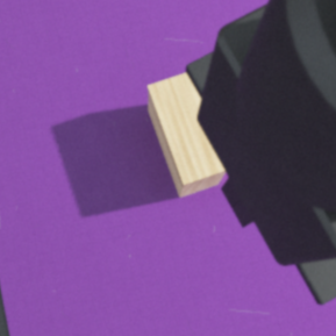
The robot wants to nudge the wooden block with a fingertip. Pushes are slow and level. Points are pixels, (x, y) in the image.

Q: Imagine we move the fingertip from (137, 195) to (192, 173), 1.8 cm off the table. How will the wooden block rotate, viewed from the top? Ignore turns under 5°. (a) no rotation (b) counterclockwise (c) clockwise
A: b
